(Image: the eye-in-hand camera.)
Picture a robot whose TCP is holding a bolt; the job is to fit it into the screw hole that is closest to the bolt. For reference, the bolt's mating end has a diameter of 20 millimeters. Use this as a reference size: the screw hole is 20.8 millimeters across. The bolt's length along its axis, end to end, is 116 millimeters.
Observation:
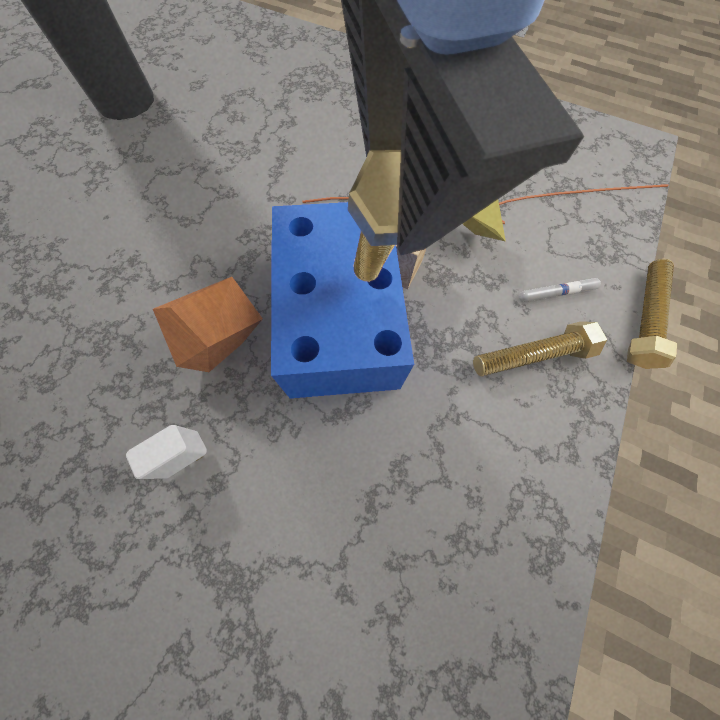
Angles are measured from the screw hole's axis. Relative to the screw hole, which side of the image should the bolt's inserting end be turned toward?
Right
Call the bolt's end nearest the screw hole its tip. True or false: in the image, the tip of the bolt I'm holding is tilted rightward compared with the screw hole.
False
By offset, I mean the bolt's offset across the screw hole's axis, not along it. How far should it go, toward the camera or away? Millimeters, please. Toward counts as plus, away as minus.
-5 mm
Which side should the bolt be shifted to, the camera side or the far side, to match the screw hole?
The far side, 5 mm.
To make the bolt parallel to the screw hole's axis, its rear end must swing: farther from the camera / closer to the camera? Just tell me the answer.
Farther
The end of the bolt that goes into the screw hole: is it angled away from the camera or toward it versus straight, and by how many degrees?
Away from the camera, 21°
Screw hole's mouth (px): (379, 278)
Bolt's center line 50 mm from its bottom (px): (374, 246)
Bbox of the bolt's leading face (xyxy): [354, 256, 378, 280]
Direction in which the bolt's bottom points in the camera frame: [-0.07, -0.02, 1.00]
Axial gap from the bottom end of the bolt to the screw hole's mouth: 18 mm
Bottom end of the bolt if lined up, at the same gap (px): (381, 264)
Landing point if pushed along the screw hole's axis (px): (365, 282)
